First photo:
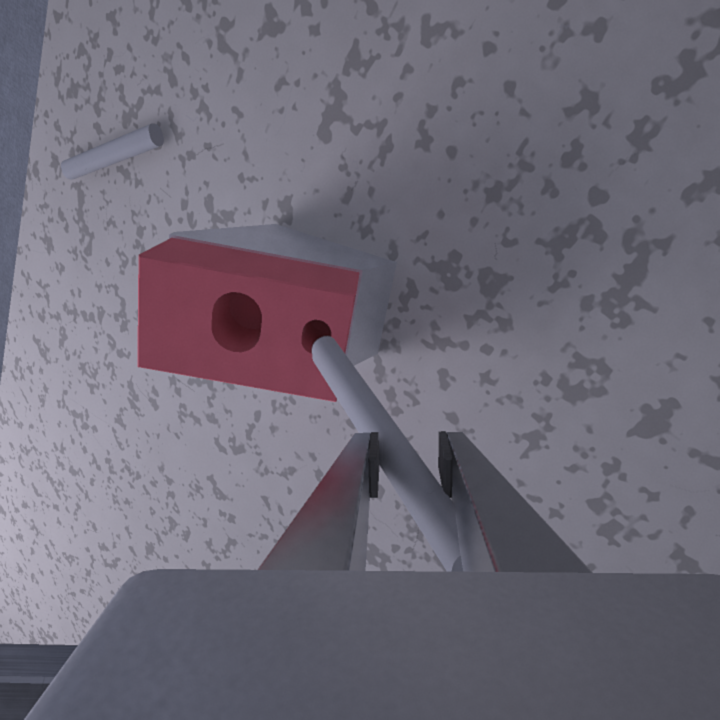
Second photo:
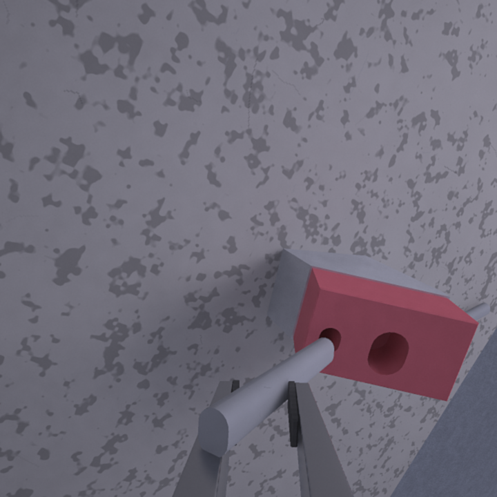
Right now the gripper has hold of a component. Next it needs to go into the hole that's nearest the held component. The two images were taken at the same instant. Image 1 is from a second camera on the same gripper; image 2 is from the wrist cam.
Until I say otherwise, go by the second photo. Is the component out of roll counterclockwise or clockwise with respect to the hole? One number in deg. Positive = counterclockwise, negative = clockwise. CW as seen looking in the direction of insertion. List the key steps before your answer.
Across its tip, its midline runs from (323, 363) to (325, 338)
Matched to the hole, that would run from (320, 362) to (327, 338)
So it's rolled about 13° counterclockwise
So: 13
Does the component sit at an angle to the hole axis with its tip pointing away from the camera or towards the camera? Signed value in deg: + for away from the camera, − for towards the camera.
22
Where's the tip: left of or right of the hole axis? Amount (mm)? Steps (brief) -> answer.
Tip at (324, 350), hole at (329, 340)
Gap along the axis ≈ 10.7 mm
Pushed straight in, it lands at (320, 338)
Its miss has a component of 7.6 px left
Scale that way ≈ 2.21 px/mm
Offset = 7.6 / 2.21 = 3.4 mm
So: 3.4 mm left
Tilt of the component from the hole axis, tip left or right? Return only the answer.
right
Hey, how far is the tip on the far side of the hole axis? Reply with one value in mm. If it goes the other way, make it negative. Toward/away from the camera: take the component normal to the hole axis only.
-1.9
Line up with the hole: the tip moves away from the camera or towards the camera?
away
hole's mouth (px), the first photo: (316, 337)
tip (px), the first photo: (324, 351)
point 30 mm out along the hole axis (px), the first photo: (304, 374)
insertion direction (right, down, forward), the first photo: [0.04, -0.40, 0.92]
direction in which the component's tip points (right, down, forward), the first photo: [-0.41, -0.55, 0.73]
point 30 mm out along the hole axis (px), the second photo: (341, 378)
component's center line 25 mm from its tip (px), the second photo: (303, 366)
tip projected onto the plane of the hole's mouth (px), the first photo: (327, 339)
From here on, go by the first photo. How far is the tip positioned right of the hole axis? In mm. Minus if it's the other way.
3.9
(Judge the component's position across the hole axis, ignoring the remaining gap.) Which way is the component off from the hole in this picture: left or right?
right
